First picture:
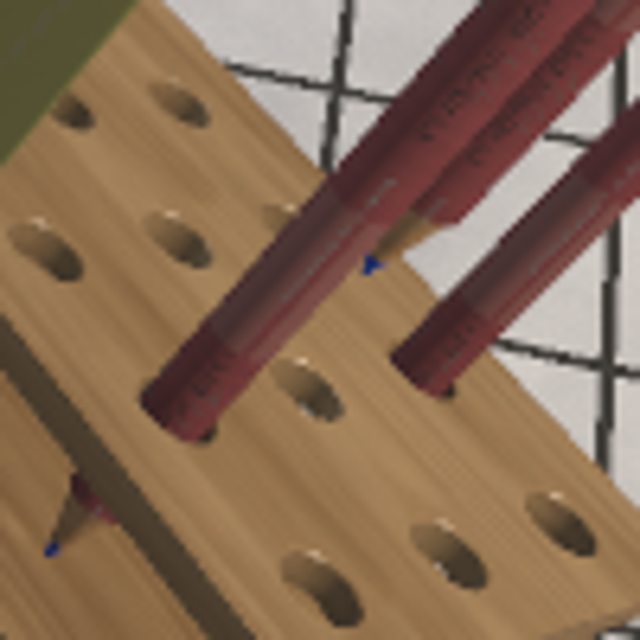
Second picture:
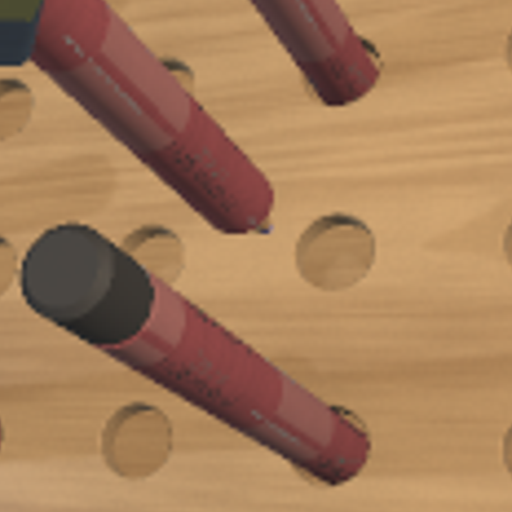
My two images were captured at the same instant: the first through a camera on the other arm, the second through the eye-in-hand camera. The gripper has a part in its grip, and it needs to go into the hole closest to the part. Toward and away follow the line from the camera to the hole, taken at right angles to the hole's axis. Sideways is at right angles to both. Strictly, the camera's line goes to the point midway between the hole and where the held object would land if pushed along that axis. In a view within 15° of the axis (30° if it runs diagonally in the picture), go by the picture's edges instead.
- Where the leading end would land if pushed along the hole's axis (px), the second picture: [303, 266]
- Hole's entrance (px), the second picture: [333, 251]

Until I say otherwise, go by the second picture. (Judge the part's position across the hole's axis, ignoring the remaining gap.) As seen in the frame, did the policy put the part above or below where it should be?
Below
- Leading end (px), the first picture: [363, 273]
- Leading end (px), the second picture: [267, 230]

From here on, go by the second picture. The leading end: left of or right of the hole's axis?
Left
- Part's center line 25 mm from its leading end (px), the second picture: [208, 170]
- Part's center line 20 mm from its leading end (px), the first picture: [464, 162]
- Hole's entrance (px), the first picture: [306, 387]
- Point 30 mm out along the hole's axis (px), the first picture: [451, 232]
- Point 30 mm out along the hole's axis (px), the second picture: [273, 186]
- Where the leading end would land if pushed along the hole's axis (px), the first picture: [277, 366]

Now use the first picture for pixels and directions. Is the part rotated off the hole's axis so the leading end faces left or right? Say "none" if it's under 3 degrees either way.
none

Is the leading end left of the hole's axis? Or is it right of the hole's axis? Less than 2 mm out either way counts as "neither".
Left

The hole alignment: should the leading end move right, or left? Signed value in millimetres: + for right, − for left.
+4.7
